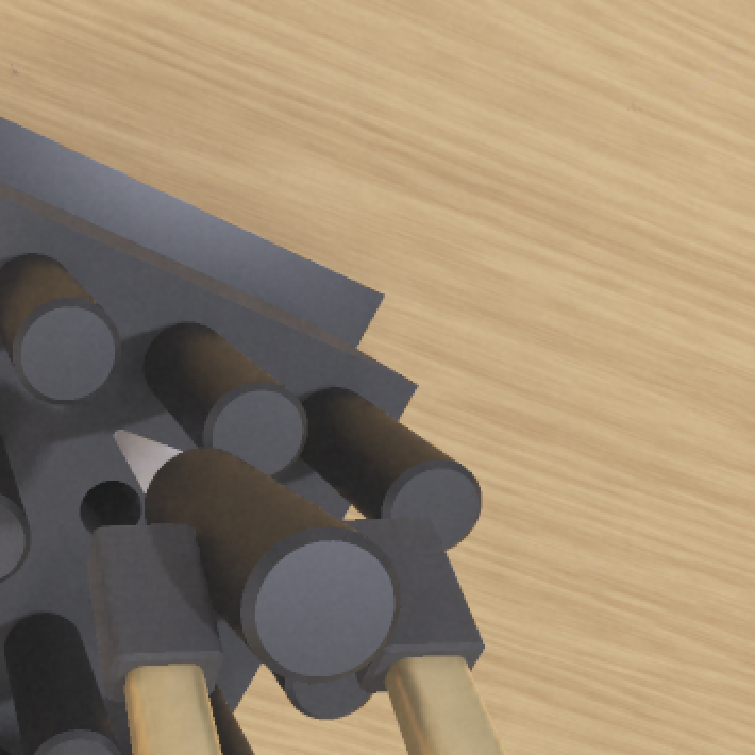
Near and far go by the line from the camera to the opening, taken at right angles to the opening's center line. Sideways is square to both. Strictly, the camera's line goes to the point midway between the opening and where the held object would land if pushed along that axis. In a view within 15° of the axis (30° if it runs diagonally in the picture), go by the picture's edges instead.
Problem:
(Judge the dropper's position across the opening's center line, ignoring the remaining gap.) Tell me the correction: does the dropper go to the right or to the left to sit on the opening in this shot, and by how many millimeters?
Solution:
To the left, 8 millimeters

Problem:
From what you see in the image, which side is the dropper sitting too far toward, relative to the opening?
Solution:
The right

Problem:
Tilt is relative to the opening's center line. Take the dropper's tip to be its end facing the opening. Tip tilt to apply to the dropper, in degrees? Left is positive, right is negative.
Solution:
-4°

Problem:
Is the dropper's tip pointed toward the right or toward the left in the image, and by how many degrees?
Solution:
Toward the left, 4°

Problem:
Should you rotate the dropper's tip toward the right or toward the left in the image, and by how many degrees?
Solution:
Toward the right, 4°

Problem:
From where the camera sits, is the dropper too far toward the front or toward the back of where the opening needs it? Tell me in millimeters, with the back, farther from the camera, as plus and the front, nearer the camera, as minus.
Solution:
-14 mm

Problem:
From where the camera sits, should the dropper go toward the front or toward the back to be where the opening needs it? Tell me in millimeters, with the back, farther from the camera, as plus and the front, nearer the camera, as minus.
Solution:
+14 mm

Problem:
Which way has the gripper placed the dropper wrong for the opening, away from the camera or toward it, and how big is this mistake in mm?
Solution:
Toward the camera, 14 mm.

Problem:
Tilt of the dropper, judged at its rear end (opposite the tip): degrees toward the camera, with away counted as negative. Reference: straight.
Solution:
6°

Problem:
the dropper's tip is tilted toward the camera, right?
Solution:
no
